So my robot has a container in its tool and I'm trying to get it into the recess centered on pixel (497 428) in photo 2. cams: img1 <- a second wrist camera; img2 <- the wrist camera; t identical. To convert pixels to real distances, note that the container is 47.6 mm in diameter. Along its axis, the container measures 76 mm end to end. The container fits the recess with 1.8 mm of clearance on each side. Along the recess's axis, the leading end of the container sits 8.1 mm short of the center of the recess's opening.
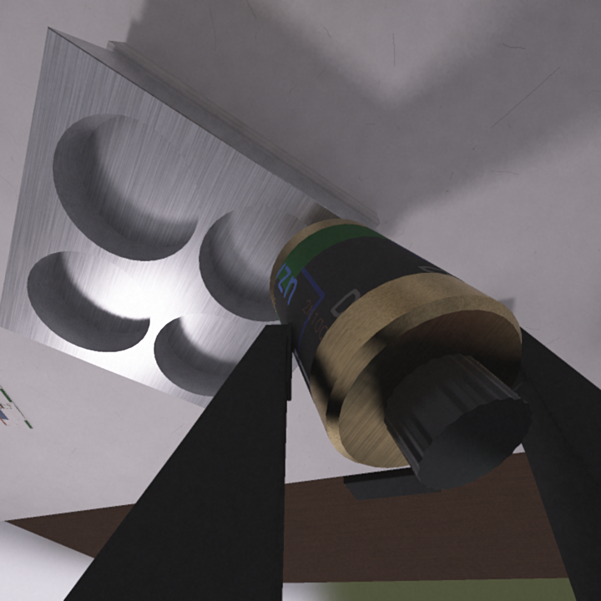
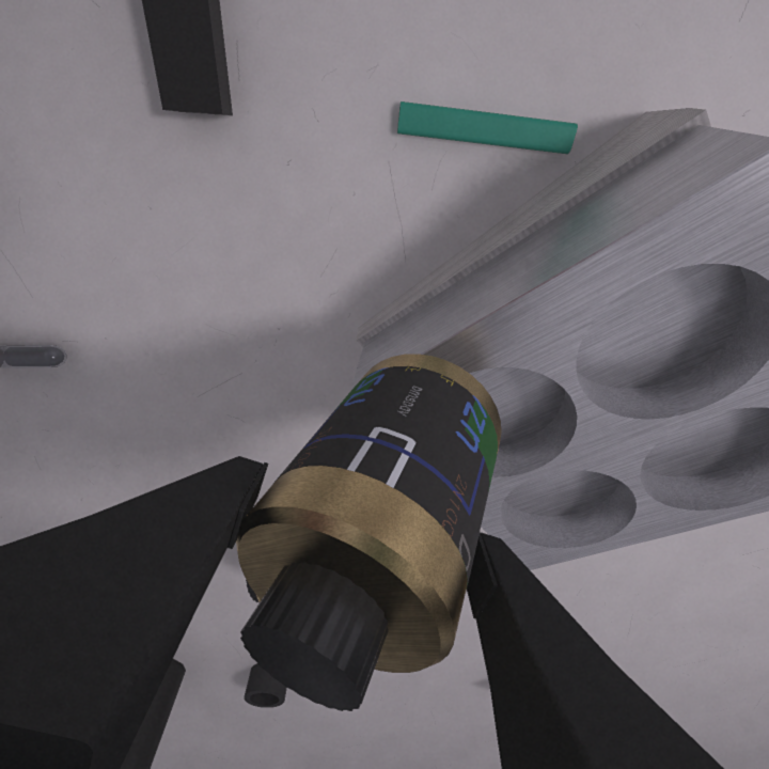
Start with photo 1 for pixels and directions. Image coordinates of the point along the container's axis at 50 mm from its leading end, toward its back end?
[399, 359]
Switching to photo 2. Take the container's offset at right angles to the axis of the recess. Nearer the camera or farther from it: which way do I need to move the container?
Farther from it.
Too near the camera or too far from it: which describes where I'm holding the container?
Too near the camera.
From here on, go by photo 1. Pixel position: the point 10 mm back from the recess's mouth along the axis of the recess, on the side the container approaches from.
[259, 280]
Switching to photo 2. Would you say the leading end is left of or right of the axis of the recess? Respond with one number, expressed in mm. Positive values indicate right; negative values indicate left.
-23.1
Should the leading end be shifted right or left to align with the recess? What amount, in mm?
Right, 23.1 mm
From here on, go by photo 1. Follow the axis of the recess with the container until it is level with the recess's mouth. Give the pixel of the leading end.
[327, 270]
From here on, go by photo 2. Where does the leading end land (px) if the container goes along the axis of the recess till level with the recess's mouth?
[426, 401]
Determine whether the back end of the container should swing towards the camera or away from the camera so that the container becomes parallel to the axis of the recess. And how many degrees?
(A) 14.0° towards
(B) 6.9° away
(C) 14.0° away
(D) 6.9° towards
B
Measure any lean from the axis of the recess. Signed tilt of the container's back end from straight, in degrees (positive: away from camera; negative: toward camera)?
-6.9°
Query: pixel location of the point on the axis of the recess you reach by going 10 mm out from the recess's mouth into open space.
[500, 449]
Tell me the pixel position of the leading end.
[425, 417]
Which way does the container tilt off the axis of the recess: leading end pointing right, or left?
Right
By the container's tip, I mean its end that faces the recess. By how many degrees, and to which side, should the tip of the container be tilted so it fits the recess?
14.2° to the left
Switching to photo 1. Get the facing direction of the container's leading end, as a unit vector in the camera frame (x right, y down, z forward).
[-0.27, -0.46, 0.85]
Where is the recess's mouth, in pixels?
[262, 269]
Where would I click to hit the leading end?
[329, 279]
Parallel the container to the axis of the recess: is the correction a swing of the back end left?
Yes
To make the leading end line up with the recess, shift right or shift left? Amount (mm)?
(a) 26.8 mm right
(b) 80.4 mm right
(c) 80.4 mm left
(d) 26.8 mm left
d
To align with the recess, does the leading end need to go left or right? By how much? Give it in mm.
Left, 26.8 mm
